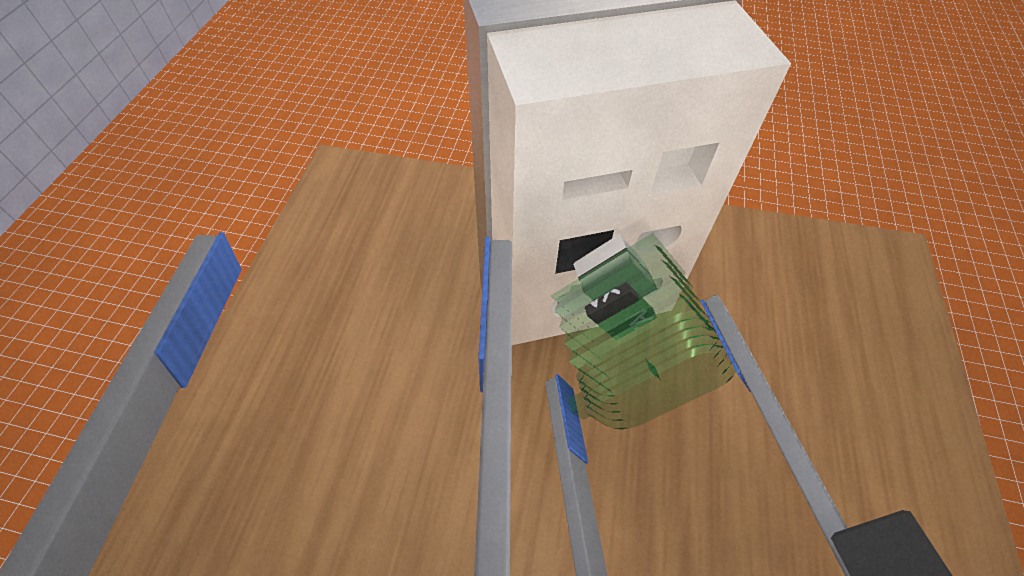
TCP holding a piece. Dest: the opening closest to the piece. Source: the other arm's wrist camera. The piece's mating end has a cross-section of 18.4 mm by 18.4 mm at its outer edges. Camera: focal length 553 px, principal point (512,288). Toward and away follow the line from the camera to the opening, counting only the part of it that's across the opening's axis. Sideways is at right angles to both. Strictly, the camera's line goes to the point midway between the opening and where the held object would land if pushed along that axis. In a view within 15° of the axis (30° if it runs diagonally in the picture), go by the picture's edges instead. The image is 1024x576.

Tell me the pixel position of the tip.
(609,261)

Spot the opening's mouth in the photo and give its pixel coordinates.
(583,252)

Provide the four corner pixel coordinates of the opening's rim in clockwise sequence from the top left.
(559,240), (614,229), (605,263), (555,273)

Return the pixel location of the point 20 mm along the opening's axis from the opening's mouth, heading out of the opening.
(602,297)

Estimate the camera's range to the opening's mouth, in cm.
20.3 cm

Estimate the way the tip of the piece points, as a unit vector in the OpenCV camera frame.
[-0.17, -0.74, 0.65]

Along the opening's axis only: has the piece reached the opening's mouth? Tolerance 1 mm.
No

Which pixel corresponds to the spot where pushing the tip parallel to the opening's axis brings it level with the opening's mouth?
(598,237)

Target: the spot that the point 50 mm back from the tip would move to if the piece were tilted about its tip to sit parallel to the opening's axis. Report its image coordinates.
(666,393)

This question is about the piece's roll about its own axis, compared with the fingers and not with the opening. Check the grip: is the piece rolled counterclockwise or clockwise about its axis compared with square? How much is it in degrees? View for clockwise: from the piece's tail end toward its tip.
Counterclockwise, 3°

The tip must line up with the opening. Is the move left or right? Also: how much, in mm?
Left, 6.9 mm

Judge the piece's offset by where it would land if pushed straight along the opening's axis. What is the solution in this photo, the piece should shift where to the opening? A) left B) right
A

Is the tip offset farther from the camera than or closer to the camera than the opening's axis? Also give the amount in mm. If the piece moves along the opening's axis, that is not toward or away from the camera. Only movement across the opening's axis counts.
Closer, 5.0 mm

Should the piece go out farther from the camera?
Yes

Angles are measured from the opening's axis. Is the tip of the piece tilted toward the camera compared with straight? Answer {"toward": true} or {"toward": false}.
{"toward": false}

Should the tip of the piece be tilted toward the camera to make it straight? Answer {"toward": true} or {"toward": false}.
{"toward": true}
